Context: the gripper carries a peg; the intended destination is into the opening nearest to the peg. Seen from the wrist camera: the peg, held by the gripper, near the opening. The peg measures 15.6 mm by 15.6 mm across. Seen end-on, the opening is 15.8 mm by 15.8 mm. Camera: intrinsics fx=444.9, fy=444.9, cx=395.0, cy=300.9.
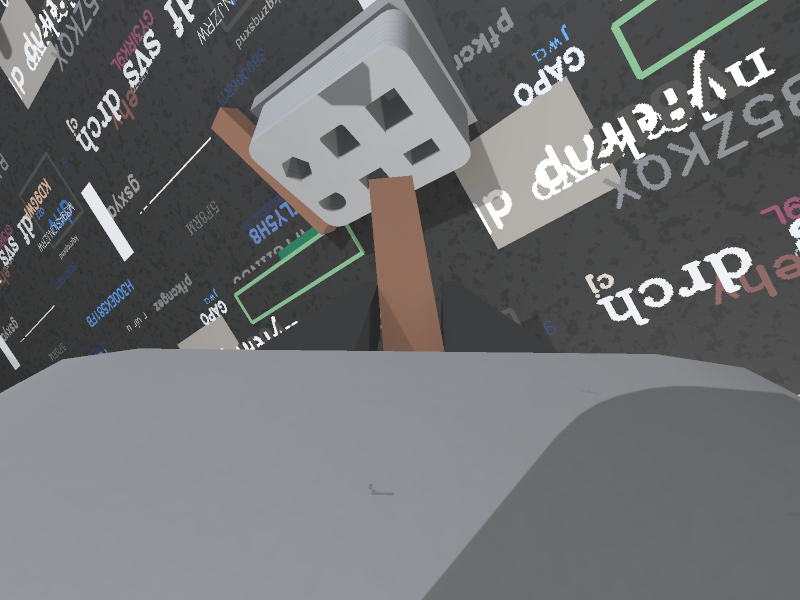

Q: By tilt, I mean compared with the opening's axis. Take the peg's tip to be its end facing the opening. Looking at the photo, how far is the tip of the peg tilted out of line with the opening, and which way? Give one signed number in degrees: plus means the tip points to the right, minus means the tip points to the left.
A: -7.0°

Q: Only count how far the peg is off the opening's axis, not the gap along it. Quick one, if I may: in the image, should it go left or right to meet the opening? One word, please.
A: left

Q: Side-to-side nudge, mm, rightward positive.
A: -2.8 mm

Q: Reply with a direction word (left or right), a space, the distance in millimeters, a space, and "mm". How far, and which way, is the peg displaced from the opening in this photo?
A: right 2.8 mm

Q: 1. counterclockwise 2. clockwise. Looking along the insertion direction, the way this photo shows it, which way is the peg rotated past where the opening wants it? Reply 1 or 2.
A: 2

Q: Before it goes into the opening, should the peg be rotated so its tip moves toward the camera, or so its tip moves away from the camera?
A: It should be rotated so its tip moves toward the camera.

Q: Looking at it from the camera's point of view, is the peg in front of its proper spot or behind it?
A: front

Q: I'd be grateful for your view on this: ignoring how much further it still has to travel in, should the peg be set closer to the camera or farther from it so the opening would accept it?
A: farther

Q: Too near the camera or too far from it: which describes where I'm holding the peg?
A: Too near the camera.
